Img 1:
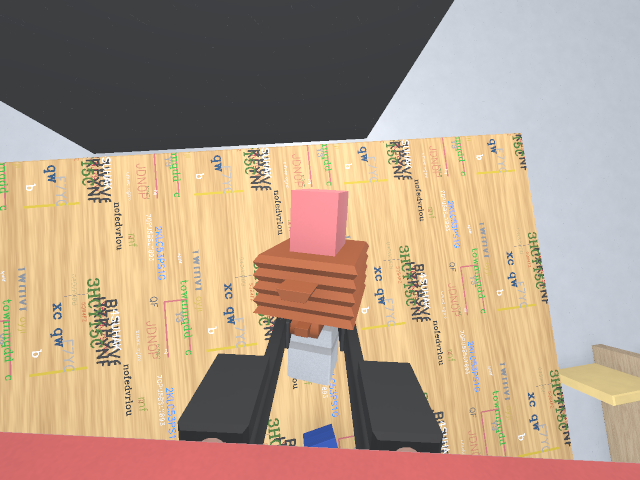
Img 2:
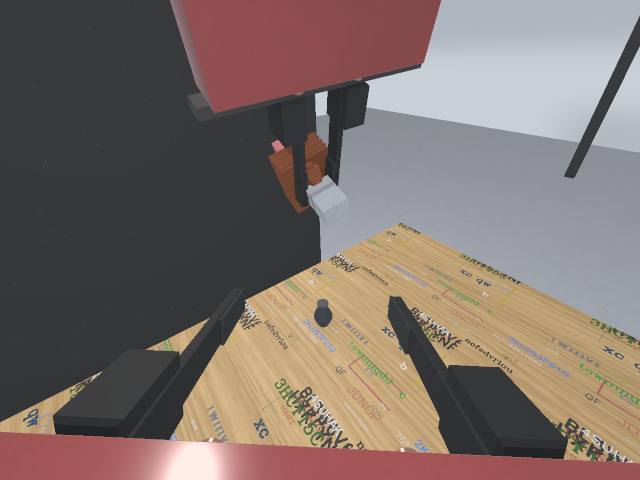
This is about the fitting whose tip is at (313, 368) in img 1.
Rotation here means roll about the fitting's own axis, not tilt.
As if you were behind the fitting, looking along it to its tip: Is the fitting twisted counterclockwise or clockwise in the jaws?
clockwise
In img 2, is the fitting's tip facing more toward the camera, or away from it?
toward
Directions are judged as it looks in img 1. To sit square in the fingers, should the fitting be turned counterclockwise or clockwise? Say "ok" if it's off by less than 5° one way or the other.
counterclockwise
